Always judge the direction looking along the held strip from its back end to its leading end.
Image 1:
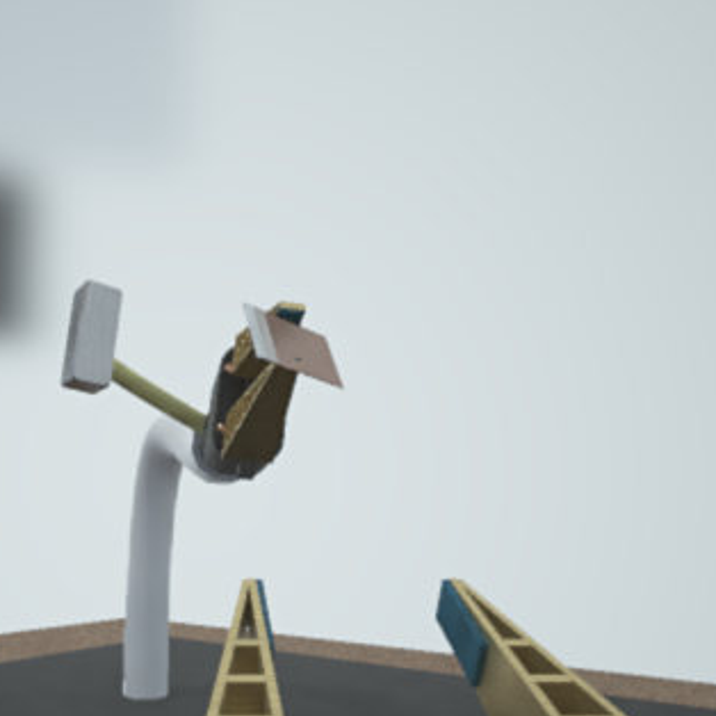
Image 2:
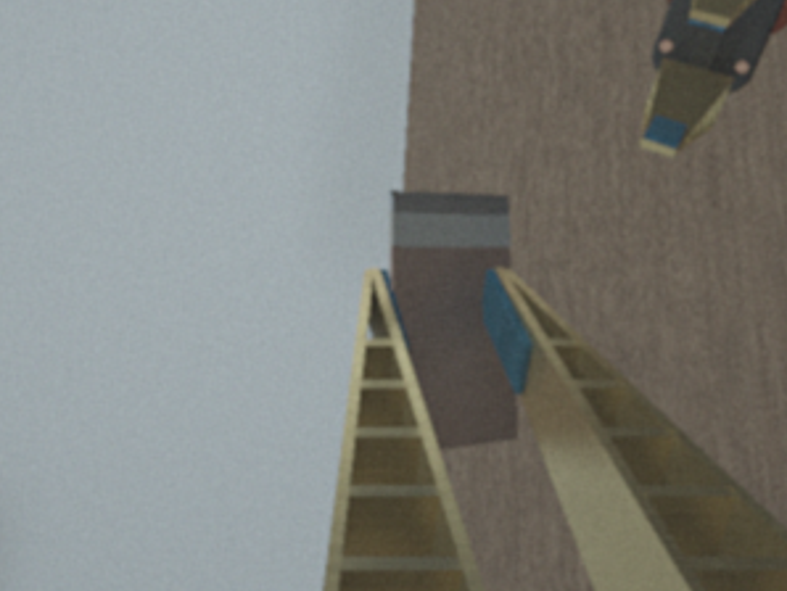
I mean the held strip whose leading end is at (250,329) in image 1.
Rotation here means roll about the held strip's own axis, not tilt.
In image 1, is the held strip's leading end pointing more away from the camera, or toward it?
toward
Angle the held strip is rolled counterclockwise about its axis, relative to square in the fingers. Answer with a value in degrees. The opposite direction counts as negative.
-27
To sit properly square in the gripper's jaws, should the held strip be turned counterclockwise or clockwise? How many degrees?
counterclockwise, 27°
